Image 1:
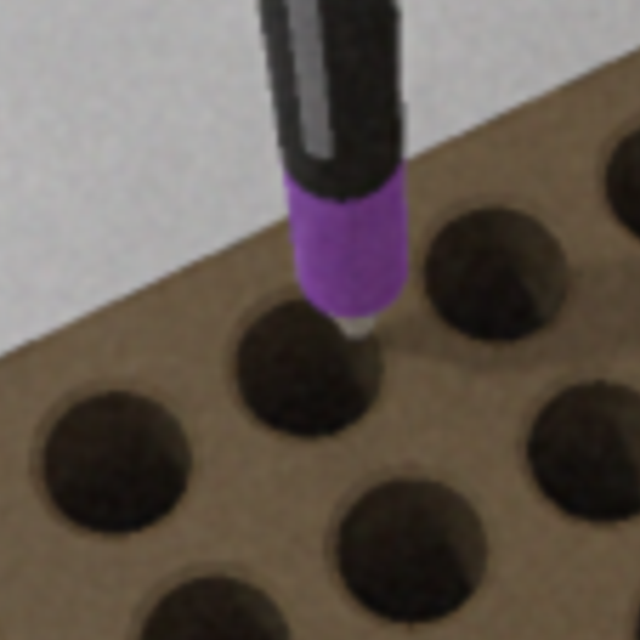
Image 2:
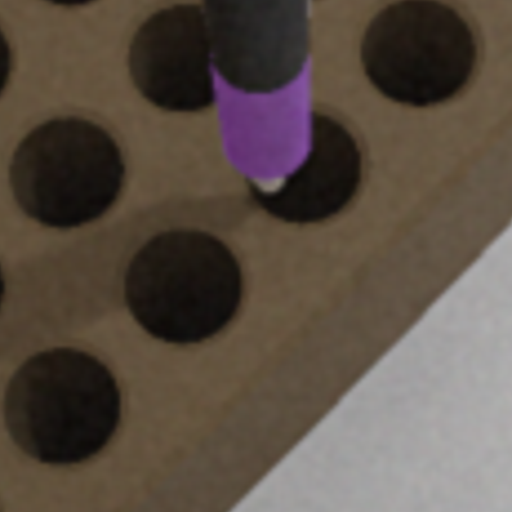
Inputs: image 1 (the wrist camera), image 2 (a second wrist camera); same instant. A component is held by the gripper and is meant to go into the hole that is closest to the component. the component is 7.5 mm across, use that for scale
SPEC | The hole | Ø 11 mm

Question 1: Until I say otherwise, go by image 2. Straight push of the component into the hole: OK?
Not yet. Swing the component's tail end 2 degrees to the left, pivoting on its lower end. Move the component 3 mm to the right and 2 mm further from the camera. Then slide it straight in.
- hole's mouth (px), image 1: [309, 363]
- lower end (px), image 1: [359, 340]
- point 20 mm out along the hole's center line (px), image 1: [307, 258]
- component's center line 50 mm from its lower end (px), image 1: [332, 40]
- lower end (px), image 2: [270, 193]
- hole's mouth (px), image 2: [302, 164]
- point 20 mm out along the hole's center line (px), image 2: [293, 96]
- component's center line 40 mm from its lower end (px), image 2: [257, 25]
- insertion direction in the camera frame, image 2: [0.06, 0.34, 0.94]
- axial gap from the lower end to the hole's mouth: 0 mm
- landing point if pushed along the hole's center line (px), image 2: [270, 193]
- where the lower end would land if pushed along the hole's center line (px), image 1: [359, 341]

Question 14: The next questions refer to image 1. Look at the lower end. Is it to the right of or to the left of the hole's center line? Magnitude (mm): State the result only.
right, 4 mm

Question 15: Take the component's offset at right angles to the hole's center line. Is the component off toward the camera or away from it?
away

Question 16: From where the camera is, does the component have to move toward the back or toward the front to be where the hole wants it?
front
